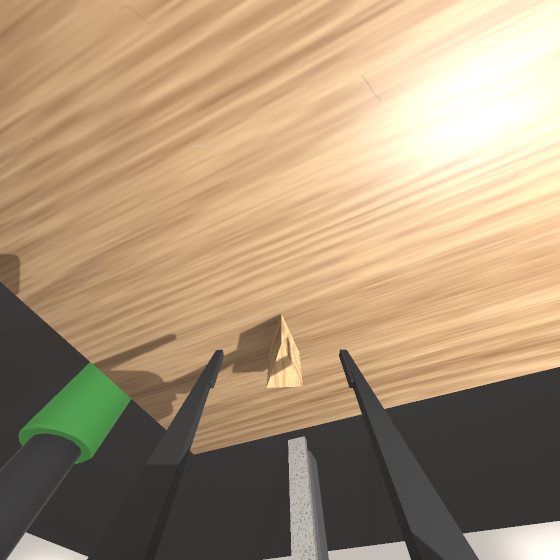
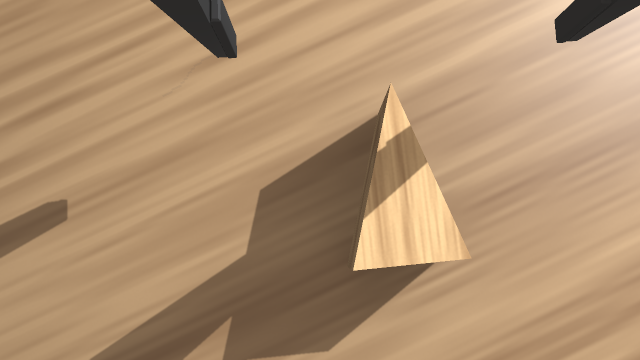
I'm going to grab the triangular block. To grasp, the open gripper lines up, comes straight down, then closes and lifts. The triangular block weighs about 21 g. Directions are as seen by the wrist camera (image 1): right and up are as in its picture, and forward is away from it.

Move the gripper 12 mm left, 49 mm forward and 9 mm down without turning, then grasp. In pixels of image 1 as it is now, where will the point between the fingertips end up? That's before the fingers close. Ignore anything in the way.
(268, 344)

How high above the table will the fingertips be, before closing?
17 mm

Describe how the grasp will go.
It's held firmly, and lifts cleanly.

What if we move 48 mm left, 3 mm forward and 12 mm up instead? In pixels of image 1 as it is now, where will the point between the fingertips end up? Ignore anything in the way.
(215, 335)

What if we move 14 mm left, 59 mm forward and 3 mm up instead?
(266, 328)
